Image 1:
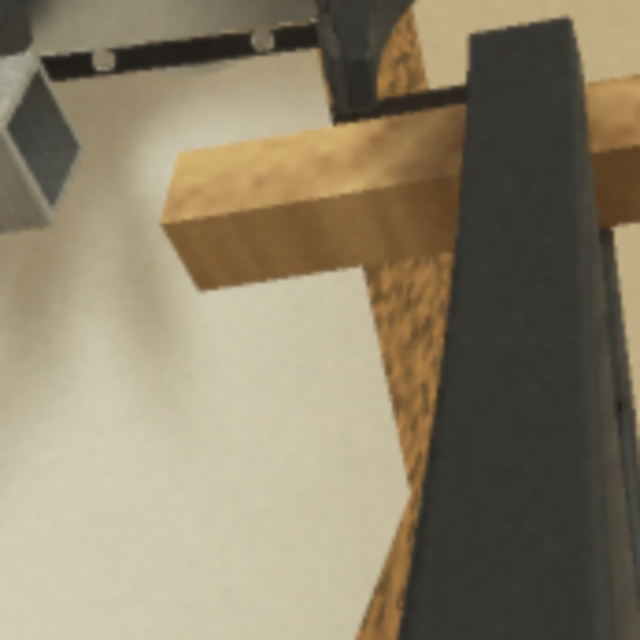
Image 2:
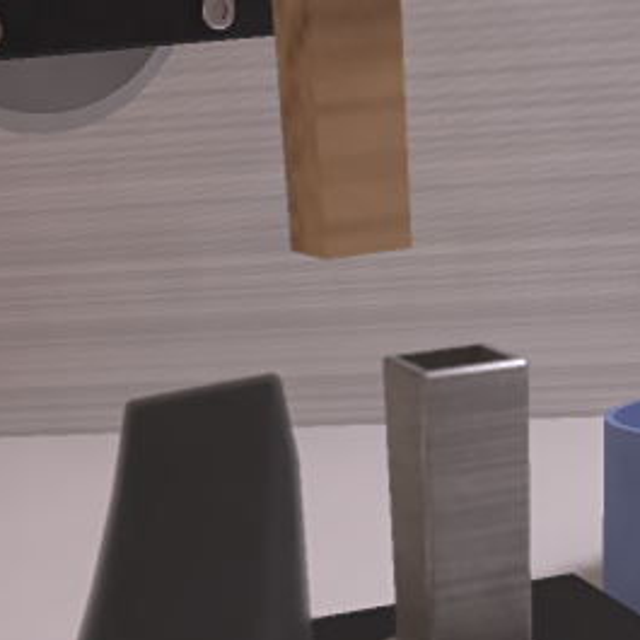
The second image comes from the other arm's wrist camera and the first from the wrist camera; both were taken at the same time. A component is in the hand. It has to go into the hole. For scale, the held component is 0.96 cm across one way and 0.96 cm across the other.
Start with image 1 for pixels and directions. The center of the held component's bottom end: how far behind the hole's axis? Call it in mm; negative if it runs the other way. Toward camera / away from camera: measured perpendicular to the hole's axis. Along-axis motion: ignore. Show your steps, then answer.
Image 1: tip at (188, 222), hole at (44, 138)
Image 2: tip at (350, 249), hole at (453, 357)
Let g be the gap along the axis, d the offset away from image 1's camera, and s the offset downward in image 1
s ≈ 10.1 mm
In image 1 it looks 11.0 mm out along the axis: 0.89 g + 0.45 d - 0.02 s = 11.0
In image 2 it looks 11.3 mm out along the axis: 0.98 g - 0.18 d + 0.04 s = 11.3
Solving: g = 11.5 mm, d = 2.1 mm
=> 2.1
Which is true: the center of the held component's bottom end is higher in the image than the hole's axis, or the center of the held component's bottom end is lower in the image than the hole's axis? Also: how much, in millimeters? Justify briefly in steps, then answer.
Tip at (188, 222), hole at (44, 138)
Gap along the axis ≈ 11.4 mm
Pushed straight in, it lands at (75, 241)
Its miss has a component of 106.5 px toward the bottom of the picture
Scale that way ≈ 10.52 px/mm
Offset = 106.5 / 10.52 = 10.1 mm
=> 10.1 mm lower
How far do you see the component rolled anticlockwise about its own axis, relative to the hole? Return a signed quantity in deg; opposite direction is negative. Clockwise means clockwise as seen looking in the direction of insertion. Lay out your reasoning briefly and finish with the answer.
Across its tip, its midline runs from (169, 187) to (206, 255)
Matched to the hole, that would run from (170, 184) to (206, 258)
So it's rolled about 5° anticlockwise
=> 5
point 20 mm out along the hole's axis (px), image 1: (247, 103)
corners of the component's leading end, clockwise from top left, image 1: (177, 152), (214, 220), (199, 292), (159, 224)
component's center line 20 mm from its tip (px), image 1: (390, 189)
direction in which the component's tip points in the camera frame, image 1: [-0.98, 0.16, 0.09]
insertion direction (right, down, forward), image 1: [-0.98, 0.16, 0.09]
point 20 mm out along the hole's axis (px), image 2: (447, 153)
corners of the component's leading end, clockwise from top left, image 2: (290, 251), (373, 240), (411, 248), (326, 260)
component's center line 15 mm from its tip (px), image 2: (340, 90)
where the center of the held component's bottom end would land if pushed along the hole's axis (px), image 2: (357, 362)
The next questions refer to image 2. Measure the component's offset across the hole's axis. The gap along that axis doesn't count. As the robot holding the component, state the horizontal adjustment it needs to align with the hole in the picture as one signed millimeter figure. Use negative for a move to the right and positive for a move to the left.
-10.3 mm
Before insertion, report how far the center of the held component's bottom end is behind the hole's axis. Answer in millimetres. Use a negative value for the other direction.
0.6
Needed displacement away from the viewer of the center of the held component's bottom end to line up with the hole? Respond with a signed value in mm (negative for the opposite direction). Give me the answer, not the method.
-0.6
